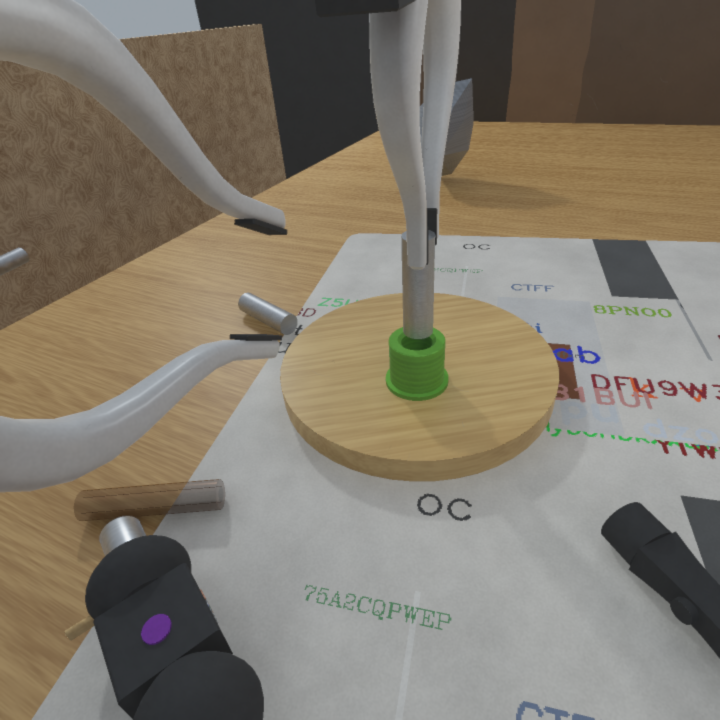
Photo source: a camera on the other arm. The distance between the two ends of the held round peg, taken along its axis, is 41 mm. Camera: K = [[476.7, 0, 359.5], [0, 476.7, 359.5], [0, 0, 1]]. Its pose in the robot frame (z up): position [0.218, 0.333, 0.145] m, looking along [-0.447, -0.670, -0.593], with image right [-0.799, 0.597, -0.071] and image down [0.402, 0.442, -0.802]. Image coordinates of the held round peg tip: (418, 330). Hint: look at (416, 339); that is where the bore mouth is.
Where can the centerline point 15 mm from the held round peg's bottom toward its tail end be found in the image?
(418, 298)
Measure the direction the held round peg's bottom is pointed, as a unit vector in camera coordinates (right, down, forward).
[0.07, 0.80, 0.59]
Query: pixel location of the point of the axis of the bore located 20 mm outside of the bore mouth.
(416, 296)
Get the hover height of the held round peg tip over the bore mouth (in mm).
3 mm
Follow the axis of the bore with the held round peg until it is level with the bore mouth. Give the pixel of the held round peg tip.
(418, 336)
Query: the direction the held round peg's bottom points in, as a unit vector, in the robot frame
[0.00, 0.00, -1.00]
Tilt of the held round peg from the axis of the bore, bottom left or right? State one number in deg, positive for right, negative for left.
0
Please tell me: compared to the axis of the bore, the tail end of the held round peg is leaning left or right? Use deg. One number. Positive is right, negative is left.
0
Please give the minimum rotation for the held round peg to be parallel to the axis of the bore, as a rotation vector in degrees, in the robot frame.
[0, 0, 0]
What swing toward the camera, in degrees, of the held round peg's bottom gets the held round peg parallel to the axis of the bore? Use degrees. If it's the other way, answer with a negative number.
0
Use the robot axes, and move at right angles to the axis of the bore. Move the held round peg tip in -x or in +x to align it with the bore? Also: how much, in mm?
+x, 2 mm
